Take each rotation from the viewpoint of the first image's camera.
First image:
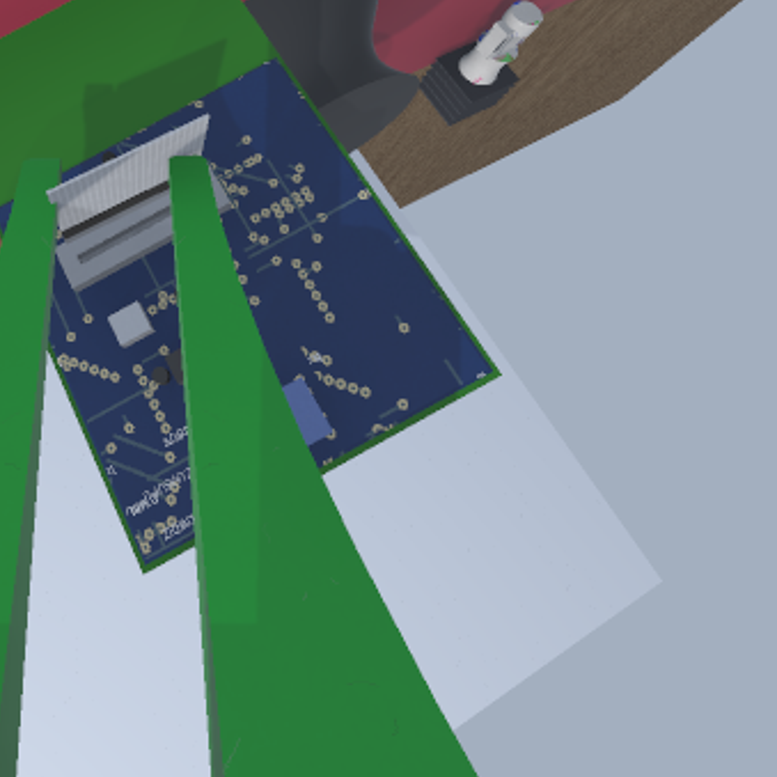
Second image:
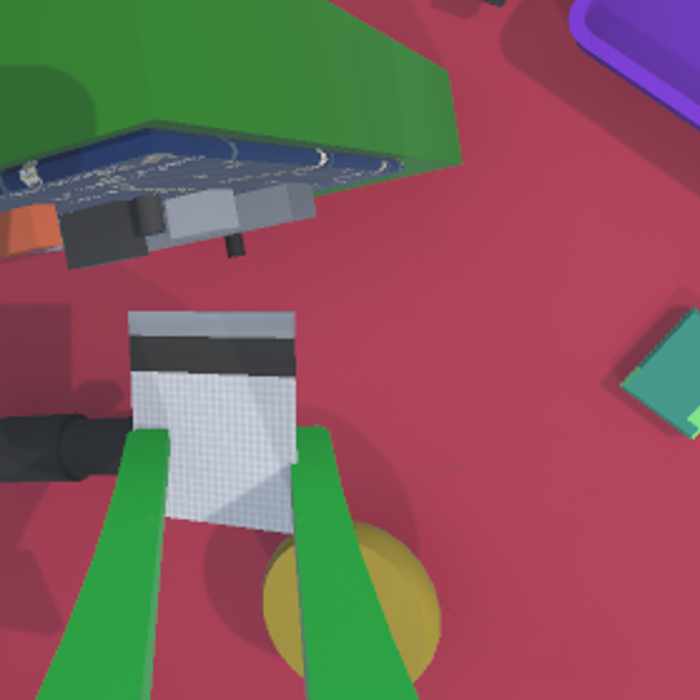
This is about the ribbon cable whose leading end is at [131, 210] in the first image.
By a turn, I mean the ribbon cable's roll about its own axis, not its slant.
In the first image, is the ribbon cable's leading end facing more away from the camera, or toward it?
away
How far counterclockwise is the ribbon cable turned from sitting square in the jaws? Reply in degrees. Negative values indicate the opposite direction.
26
